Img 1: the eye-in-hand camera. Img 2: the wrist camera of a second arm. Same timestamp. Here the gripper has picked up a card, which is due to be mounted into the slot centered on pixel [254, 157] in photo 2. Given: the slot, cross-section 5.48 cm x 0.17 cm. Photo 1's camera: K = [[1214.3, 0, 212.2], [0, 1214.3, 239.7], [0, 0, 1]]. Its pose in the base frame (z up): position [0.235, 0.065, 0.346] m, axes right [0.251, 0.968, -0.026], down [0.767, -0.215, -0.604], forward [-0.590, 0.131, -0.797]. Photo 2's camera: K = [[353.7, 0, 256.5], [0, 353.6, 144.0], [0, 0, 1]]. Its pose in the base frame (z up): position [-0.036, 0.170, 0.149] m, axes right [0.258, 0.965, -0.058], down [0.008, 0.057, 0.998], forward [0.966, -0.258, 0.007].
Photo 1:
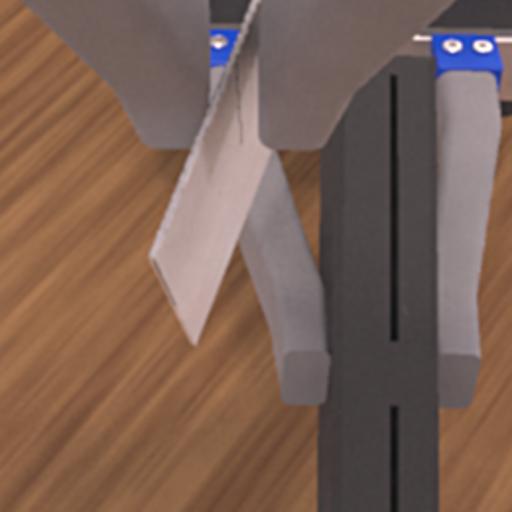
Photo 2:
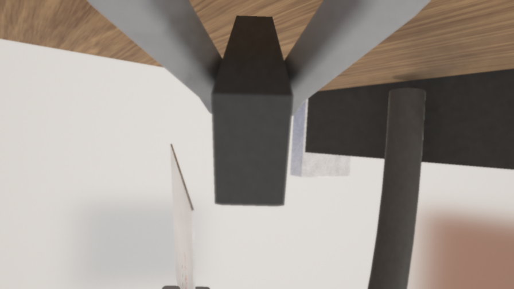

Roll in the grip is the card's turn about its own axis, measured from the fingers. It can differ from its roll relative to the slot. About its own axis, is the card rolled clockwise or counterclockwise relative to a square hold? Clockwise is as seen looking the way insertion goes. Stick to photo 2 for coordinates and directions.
clockwise

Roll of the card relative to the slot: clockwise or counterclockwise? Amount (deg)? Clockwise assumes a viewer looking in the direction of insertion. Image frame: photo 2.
20° clockwise

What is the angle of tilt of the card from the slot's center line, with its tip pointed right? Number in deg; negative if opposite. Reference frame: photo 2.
2

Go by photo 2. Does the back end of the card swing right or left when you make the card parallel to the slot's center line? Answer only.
right

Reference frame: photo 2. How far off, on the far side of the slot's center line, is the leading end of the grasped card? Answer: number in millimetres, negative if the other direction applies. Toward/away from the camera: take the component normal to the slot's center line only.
7.7

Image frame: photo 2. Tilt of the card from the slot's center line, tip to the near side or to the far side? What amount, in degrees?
2° to the far side

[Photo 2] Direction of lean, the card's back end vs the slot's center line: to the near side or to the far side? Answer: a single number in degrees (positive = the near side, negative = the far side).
2
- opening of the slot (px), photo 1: (394, 205)
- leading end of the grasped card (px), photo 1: (244, 214)
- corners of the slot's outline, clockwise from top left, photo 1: (389, 77), (398, 77), (398, 338), (390, 338)
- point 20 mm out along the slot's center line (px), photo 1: (409, 184)
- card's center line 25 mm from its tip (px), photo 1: (242, 181)
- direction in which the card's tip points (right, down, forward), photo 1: [0.04, 0.20, 0.98]
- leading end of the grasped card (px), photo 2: (180, 171)
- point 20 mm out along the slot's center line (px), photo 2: (253, 199)
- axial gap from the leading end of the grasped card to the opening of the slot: 10.4 mm
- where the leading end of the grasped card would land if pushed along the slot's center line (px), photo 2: (178, 149)
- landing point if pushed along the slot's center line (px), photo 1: (243, 223)
